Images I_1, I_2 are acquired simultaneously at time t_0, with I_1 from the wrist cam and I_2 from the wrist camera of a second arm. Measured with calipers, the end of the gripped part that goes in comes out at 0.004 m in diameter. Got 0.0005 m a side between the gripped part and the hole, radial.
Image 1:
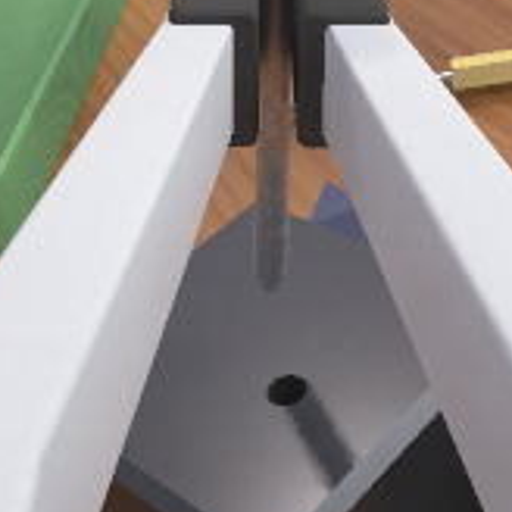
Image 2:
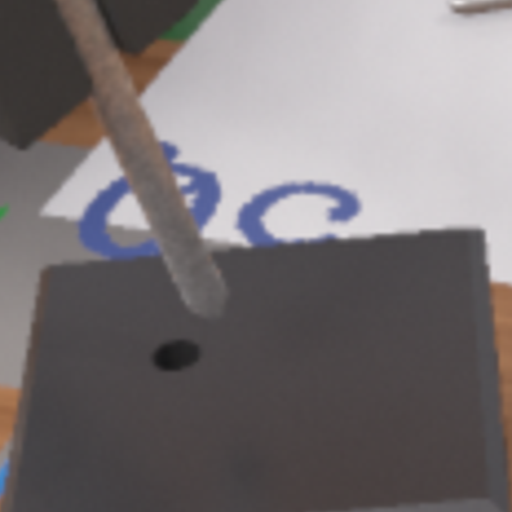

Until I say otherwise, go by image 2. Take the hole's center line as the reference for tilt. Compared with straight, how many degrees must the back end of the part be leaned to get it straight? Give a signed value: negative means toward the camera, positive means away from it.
+7°
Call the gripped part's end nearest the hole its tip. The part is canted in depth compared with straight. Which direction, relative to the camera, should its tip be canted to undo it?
Toward the camera
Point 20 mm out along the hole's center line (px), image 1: (253,248)
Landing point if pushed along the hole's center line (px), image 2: (229,384)
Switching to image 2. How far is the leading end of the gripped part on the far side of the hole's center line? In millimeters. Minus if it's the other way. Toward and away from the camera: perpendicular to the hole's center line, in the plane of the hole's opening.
-6
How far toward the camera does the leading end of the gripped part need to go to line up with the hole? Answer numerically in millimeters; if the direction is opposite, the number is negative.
-6
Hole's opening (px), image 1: (286,390)
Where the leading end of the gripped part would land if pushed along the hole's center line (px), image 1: (284,344)
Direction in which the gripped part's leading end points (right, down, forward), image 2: [0.19, 0.61, 0.77]
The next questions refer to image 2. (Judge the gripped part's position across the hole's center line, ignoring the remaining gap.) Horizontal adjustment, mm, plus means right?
-4 mm
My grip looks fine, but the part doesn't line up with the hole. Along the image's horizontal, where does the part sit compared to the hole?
To the right of it.
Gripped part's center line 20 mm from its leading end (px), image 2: (141,158)
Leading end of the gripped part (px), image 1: (270,288)
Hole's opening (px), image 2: (176,355)
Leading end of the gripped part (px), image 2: (214,314)
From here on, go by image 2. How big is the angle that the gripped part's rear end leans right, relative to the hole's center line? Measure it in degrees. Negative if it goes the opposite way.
-10
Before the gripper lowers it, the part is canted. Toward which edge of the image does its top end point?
Left
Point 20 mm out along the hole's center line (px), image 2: (137,185)
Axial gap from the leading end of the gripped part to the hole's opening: 8 mm
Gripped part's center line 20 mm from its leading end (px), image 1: (272,144)
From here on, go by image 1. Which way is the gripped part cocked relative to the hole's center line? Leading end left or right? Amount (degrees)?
12 degrees left
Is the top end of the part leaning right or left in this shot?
Right.
